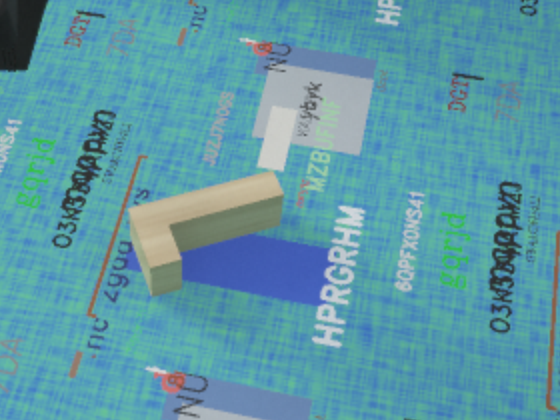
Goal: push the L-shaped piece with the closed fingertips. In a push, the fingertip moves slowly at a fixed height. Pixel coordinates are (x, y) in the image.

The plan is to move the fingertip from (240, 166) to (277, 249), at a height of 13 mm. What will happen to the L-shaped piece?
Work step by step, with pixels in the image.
In the image, it goes mostly down.
The center of mass is at (196, 226).
The push's line passes right of the center of mass.
Pushing down, right of the center of mass, turns it clockwise.
Answer: It slides, and turns clockwise by about 50° (seen from above).
